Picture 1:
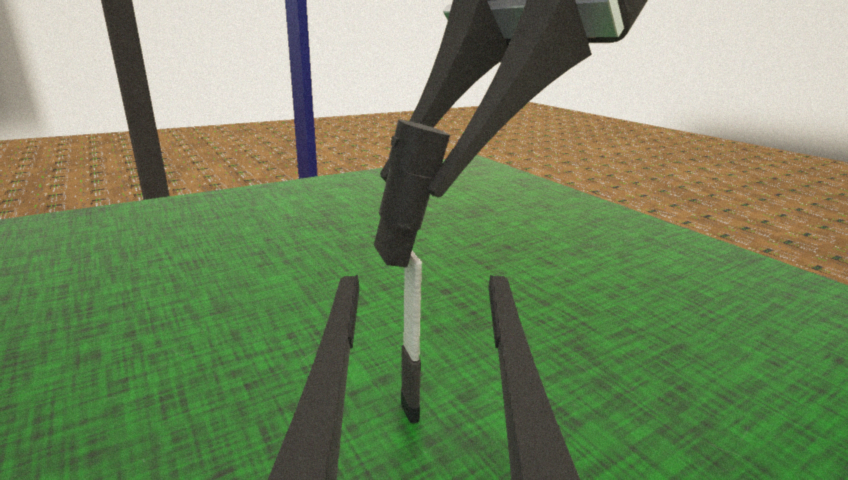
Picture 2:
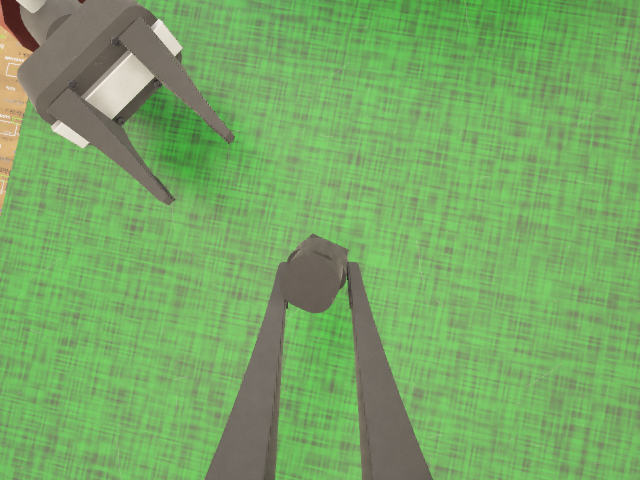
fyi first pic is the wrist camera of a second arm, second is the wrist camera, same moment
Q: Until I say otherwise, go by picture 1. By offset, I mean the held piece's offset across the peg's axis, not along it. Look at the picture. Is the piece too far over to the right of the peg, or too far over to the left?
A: left
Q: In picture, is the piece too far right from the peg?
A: No
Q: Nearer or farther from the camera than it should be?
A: nearer
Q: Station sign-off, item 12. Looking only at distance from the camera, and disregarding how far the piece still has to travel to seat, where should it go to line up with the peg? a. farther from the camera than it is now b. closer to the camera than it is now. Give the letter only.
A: a
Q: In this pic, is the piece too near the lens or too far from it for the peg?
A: Too near
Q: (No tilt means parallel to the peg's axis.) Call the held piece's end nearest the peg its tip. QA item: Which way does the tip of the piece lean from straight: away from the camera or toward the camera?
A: The tip leans 5° toward the camera.
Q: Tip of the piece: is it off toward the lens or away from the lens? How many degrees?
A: Toward the lens, 5°
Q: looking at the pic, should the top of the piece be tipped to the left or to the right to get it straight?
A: left
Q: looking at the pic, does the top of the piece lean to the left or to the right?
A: right
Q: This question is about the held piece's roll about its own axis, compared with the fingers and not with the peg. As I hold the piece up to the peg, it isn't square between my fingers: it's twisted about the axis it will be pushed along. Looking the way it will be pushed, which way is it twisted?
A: Clockwise
